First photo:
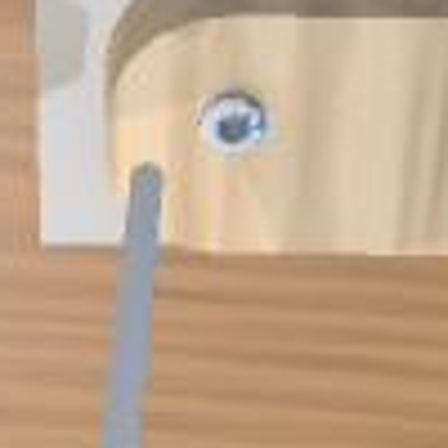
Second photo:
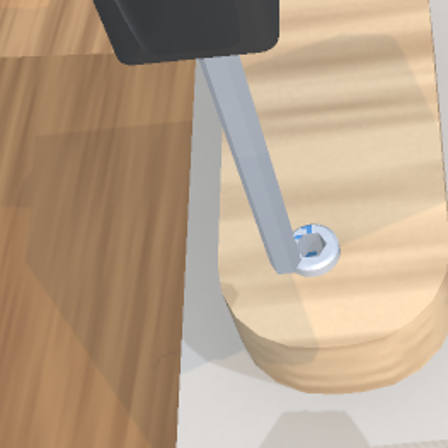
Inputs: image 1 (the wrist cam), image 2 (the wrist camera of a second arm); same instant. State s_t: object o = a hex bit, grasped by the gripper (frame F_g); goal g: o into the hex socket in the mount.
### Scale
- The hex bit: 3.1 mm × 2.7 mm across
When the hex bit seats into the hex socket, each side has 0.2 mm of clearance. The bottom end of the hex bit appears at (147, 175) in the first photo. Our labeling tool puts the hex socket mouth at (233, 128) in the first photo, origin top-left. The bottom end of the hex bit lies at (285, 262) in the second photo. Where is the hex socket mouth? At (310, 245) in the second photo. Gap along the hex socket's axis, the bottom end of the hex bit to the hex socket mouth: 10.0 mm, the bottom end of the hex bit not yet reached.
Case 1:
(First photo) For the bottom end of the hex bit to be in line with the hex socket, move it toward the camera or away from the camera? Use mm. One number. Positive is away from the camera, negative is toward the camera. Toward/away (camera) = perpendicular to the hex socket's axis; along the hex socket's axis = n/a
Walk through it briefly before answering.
The first photo: leading end at (147, 175), hex socket at (233, 128)
The second photo: leading end at (285, 262), hex socket at (310, 245)
Let g be the gap along the axis, d the offset away from the first photo's camera, and s the offset to the right in the first photo
s ≈ -8.0 mm
In the first photo it looks 3.1 mm out along the axis: 0.51 g + 0.86 d + 0.04 s = 3.1
In the second photo it looks -1.0 mm out along the axis: 0.55 g - 0.1 d + 0.83 s = -1.0
Solving: g = 9.9 mm, d = -1.9 mm
=> 1.9
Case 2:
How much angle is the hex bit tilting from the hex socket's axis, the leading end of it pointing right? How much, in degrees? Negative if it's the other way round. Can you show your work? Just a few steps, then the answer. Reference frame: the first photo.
Leading end at (147, 175)
30 mm back along its center line: (124, 397)
If it were straight, that would be at (156, 392)
The difference has a component of 32.2 px left
At about 13.7 px/mm, that's 32.2 / 13.7 = 2.4 mm
Its back end leans asin(2.4 / 30) = 5° that way, so its leading end points right
=> 5
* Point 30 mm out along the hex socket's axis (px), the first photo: (257, 322)
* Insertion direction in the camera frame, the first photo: [-0.06, -0.57, 0.82]
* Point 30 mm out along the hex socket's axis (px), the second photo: (260, 70)
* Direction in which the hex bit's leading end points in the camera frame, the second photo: [0.06, 0.50, 0.86]
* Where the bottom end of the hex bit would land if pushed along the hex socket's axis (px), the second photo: (301, 311)
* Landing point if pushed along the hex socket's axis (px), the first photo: (145, 117)
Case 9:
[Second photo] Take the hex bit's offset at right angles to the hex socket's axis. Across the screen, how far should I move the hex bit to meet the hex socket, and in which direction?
3.0 mm to the right
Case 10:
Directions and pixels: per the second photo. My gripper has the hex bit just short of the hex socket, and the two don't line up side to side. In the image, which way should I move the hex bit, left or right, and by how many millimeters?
Right, 3.0 mm
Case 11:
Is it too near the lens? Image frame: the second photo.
Yes
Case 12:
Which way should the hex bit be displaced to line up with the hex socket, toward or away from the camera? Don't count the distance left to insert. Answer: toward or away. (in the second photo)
away
